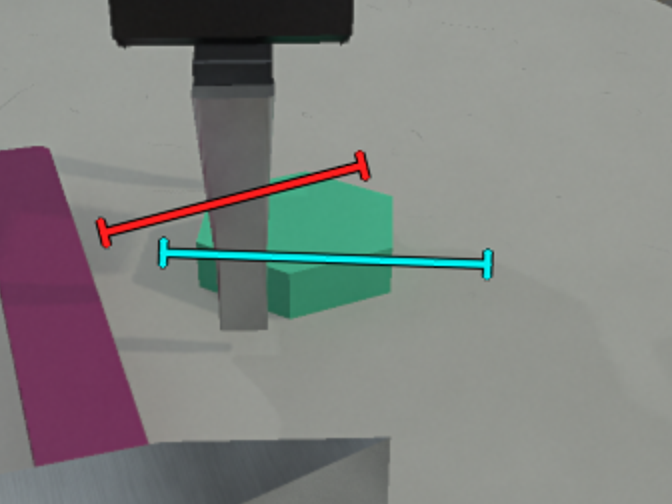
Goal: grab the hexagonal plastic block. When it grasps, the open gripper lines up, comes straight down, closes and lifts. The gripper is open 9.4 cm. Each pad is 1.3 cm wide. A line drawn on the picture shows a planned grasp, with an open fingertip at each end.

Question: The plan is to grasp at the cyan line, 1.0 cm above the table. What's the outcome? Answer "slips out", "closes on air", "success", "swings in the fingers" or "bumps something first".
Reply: success
